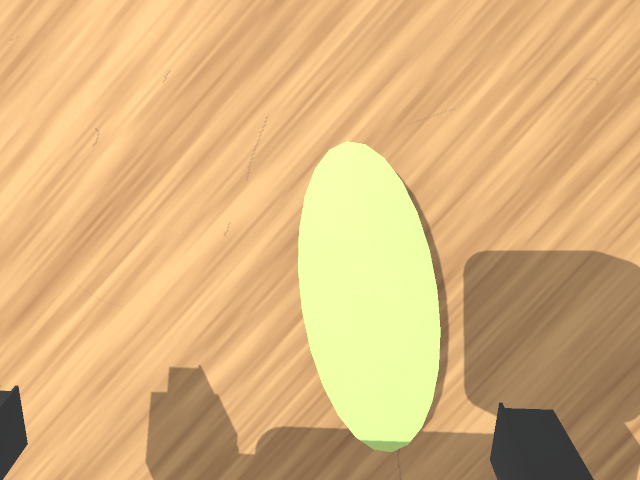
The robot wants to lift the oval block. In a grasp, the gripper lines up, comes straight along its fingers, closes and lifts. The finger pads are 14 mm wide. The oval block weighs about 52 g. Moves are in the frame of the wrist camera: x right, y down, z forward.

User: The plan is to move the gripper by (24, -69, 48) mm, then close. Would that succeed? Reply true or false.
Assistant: false

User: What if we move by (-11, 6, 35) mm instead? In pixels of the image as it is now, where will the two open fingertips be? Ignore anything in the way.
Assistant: (47, 399) and (408, 412)
